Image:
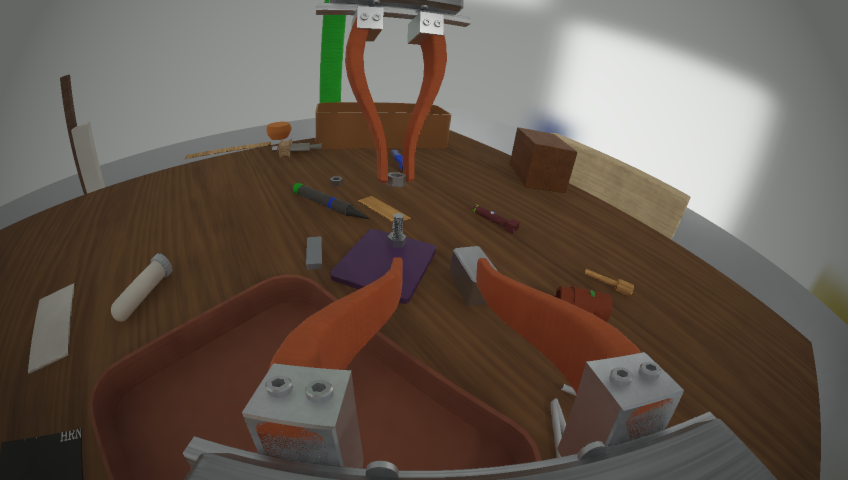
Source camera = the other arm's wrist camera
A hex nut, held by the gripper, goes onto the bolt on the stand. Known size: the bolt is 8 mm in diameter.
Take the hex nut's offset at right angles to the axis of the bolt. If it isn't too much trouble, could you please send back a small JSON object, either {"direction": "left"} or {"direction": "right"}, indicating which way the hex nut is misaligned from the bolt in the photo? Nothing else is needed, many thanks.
{"direction": "left"}
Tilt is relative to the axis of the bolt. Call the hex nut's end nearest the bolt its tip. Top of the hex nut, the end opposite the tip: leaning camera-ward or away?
Away
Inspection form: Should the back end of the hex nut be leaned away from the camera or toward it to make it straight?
The back end should be leaned 6.1° toward the camera.
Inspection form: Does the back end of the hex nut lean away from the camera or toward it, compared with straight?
The back end leans 6.1° away from the camera.
